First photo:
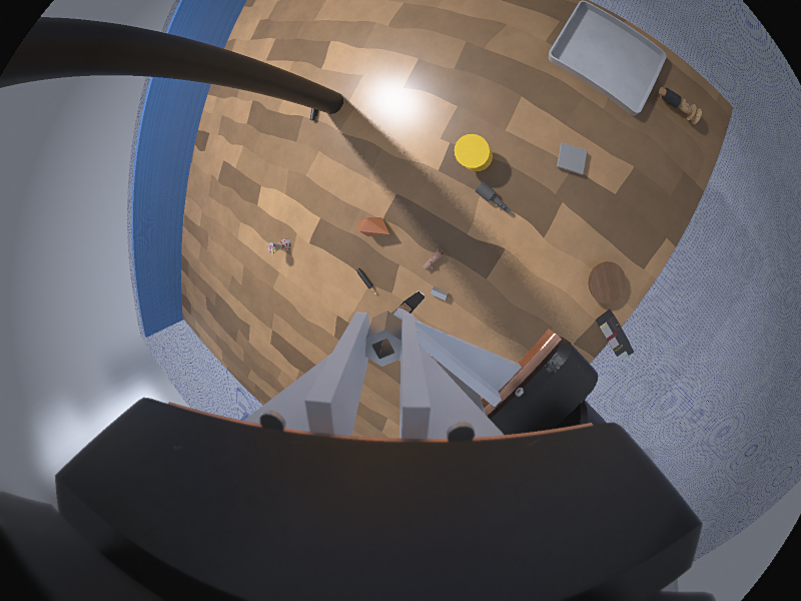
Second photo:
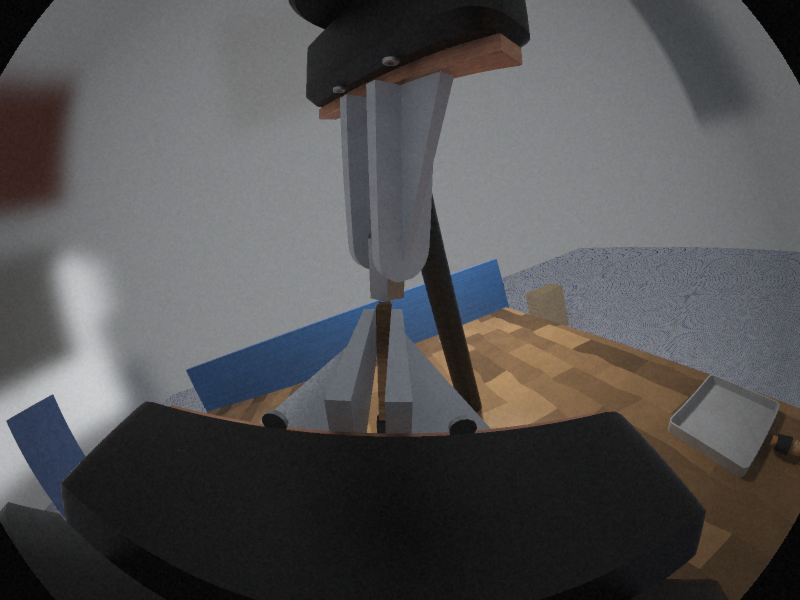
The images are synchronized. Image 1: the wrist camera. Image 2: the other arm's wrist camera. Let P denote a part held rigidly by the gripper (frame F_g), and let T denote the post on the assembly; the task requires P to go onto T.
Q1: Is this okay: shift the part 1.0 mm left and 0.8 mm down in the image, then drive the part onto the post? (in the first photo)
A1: No. Swing the part's rear end 10 degrees left and 9 degrees up in the image, pivoting on its leading end. Turn it 26 degrees counterclockwise, as seen from its rear end. Then make that move, and push it straight on.
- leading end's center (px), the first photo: [386, 326]
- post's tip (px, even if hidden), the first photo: [386, 326]
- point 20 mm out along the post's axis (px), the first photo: [374, 336]
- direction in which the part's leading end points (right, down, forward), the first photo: [0.01, -0.26, 0.97]
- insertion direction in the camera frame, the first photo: [0.19, -0.11, 0.98]
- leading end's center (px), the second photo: [387, 294]
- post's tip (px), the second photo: [384, 302]
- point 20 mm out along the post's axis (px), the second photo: [383, 253]
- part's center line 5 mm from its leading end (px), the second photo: [386, 282]
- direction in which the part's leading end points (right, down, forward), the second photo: [0.01, 0.91, 0.42]
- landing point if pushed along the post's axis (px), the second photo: [387, 302]
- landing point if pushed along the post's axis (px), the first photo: [388, 324]

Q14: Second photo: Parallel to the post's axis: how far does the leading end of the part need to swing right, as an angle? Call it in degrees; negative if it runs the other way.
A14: -1
